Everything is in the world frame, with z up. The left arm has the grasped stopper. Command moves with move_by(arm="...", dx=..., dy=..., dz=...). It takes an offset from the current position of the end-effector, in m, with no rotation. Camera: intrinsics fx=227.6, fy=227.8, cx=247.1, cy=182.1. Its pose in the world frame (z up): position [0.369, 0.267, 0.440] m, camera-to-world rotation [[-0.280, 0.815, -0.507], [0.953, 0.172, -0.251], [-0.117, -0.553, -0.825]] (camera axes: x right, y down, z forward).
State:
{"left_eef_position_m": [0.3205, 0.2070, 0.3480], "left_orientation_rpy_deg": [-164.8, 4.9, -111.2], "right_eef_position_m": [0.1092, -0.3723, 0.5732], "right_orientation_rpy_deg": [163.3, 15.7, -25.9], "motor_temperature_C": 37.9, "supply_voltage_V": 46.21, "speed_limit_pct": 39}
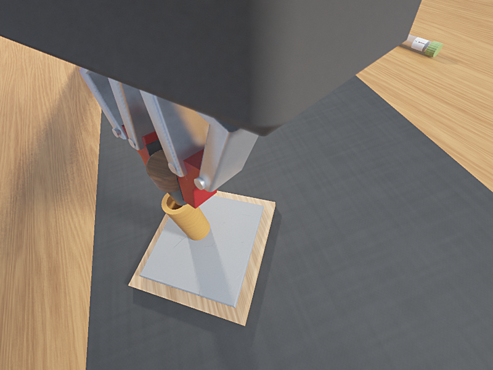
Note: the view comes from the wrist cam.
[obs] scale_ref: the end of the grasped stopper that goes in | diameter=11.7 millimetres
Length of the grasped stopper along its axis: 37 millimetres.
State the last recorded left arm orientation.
[-164.8, 4.9, -111.2]
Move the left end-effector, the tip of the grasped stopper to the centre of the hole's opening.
move_by(arm="left", dx=0.0003, dy=-0.0069, dz=-0.0064)
